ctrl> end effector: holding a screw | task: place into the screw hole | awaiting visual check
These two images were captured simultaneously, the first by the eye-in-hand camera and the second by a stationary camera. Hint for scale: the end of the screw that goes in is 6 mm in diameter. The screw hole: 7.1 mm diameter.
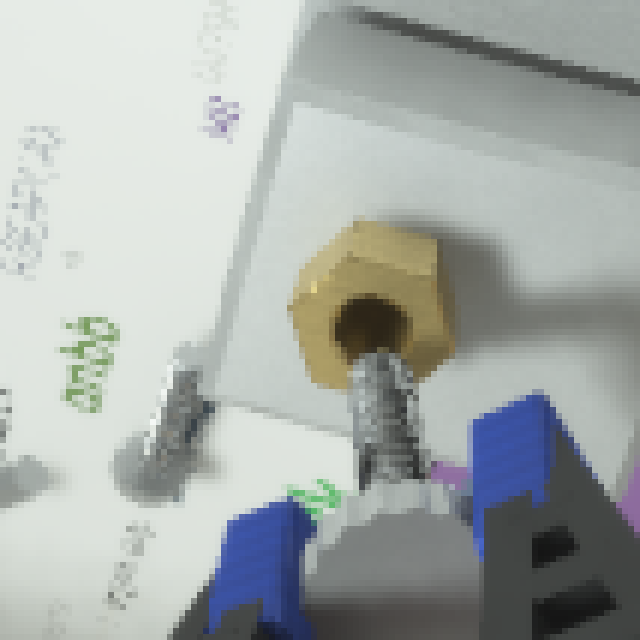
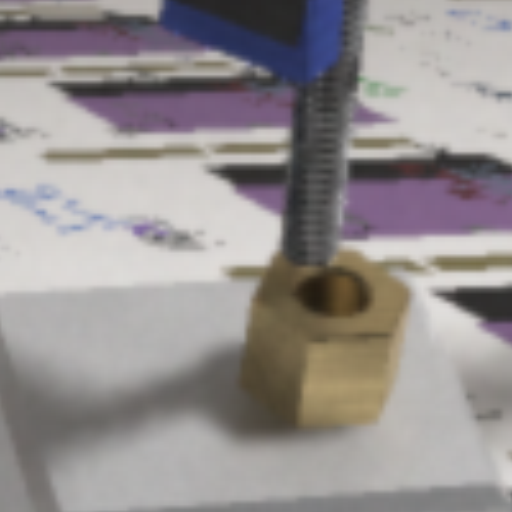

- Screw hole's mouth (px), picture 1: [371, 333]
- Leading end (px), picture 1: [381, 378]
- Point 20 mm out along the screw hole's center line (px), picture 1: [354, 425]
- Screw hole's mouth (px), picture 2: [332, 291]
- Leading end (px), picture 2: [308, 249]
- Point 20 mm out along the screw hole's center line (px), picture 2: [360, 124]
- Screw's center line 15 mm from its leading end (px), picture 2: [320, 136]
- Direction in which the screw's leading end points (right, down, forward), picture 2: [-0.10, 0.70, 0.71]
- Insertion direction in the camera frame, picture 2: [-0.15, 0.78, 0.61]
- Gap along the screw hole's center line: 3 mm
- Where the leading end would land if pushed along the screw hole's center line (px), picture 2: [305, 273]
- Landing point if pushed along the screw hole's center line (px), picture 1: [383, 366]

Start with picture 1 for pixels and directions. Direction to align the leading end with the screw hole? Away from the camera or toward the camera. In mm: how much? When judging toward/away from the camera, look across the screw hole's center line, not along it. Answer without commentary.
3 mm toward

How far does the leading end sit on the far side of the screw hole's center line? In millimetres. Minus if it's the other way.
3

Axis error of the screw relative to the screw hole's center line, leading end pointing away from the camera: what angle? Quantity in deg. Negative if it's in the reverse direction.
5.7

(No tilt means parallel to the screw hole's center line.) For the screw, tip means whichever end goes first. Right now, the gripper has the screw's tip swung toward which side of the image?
Left

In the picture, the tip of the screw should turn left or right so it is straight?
right

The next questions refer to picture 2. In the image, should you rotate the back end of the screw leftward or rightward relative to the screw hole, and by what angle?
Rightward, 2.1°

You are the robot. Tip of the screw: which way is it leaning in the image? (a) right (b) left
a
